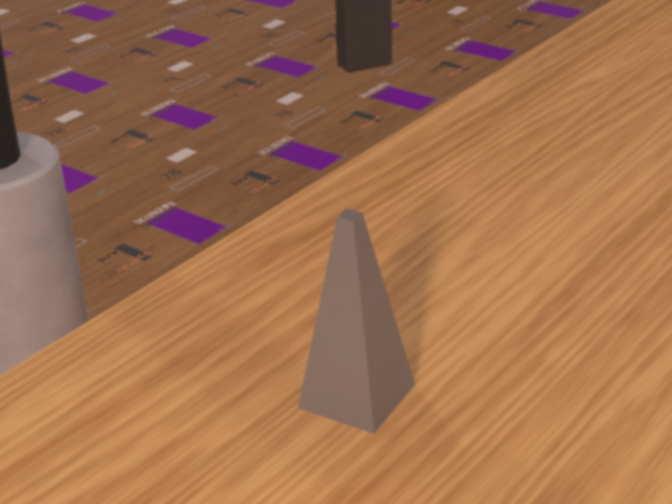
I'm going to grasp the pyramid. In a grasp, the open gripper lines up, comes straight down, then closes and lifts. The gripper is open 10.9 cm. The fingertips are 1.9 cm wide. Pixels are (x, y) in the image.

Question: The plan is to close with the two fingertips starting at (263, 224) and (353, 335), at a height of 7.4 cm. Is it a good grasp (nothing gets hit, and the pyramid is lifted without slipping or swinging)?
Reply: No
